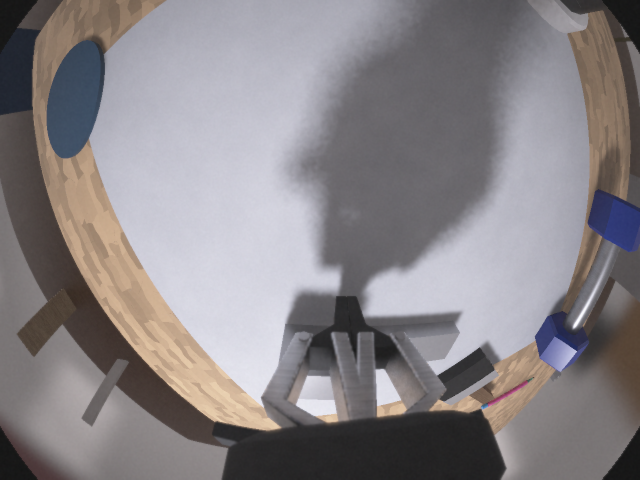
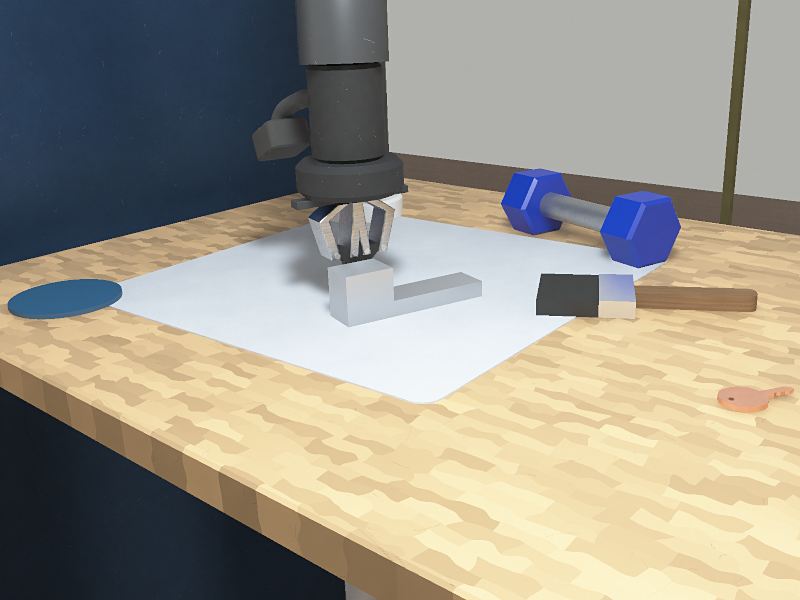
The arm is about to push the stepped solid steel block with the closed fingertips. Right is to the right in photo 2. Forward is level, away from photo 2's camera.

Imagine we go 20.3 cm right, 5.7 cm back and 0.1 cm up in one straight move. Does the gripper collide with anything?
Yes
